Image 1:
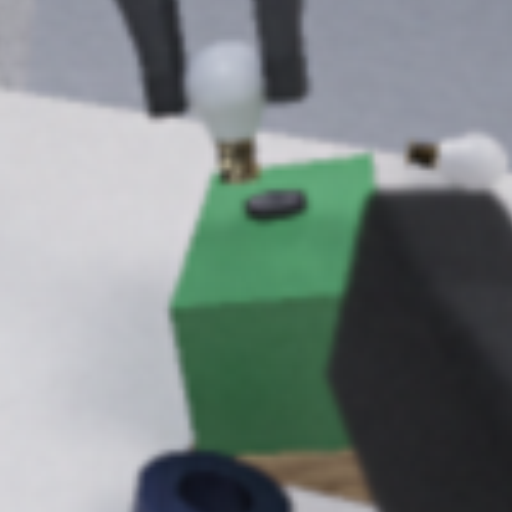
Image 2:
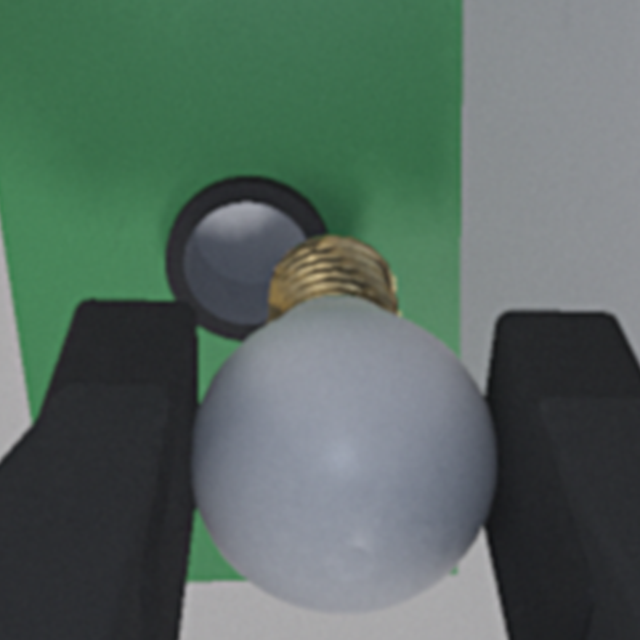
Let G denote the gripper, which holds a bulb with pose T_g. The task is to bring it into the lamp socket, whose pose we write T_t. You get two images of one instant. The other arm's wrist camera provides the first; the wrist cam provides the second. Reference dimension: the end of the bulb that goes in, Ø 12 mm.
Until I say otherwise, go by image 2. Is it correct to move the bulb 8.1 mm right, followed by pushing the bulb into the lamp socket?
Not yet. That move goes the wrong way. Tilt the bulb's back end 9° closer to the camera, pivoting on its leading end. Move the bulb 8.1 mm left. Then push it straight in.
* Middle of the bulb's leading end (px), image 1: [240, 180]
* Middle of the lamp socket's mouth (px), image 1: [274, 199]
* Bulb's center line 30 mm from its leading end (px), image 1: [224, 70]
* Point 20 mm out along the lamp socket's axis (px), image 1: [263, 128]
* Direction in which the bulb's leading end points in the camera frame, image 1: [0.18, 0.97, 0.15]
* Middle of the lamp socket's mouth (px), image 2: [248, 265]
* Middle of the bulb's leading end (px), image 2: [331, 288]
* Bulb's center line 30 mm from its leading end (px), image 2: [344, 493]
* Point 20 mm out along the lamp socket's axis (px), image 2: [237, 344]
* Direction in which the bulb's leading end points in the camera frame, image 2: [0.02, -0.52, 0.85]
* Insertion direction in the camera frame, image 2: [0.03, -0.38, 0.92]
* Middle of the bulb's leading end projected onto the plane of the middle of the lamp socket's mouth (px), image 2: [329, 266]
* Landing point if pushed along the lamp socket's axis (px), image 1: [244, 202]
